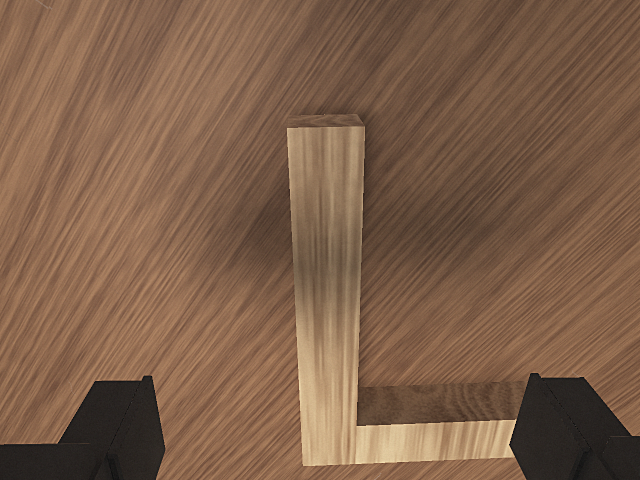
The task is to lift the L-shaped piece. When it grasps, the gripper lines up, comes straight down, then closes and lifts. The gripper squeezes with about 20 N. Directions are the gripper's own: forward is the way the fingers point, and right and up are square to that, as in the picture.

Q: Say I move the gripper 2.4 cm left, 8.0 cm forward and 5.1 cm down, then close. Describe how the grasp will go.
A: It's held firmly, and lifts cleanly.

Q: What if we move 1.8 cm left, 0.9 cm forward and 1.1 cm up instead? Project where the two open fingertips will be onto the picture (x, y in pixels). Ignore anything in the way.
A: (88, 351) and (442, 350)

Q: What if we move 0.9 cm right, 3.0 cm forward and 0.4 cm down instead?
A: (222, 343) and (501, 342)
